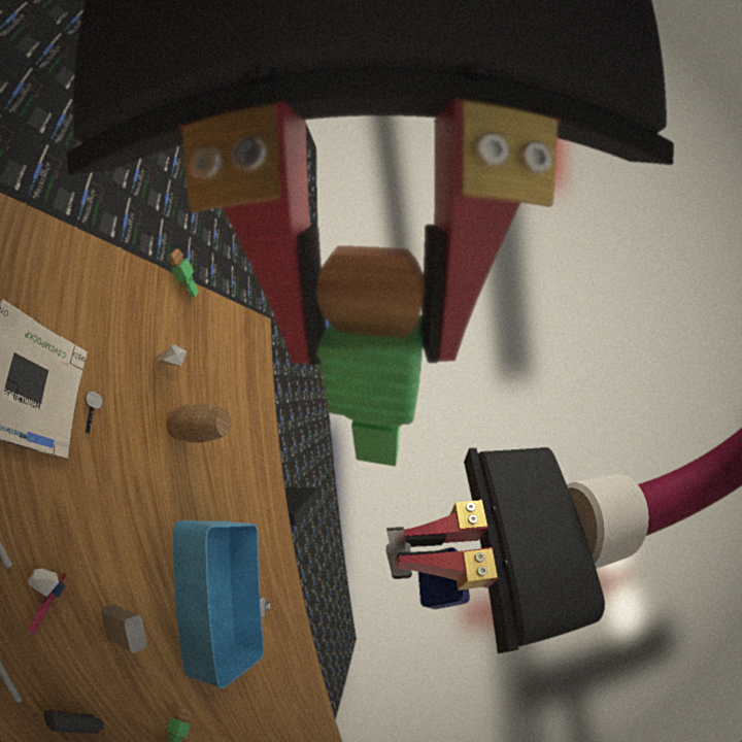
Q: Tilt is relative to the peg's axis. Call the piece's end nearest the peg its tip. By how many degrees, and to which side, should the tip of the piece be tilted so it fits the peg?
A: 4° to the right
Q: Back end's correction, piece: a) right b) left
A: b
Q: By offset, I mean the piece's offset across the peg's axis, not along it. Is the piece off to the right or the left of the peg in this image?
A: The left
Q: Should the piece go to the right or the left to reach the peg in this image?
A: The right
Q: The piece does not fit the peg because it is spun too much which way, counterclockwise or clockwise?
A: clockwise
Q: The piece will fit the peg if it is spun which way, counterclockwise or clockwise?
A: counterclockwise
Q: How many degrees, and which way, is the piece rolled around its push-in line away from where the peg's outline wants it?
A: 13° clockwise.
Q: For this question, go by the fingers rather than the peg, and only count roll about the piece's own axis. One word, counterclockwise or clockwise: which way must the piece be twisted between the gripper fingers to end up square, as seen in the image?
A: counterclockwise
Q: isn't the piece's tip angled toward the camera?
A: no
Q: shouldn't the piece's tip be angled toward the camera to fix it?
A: yes
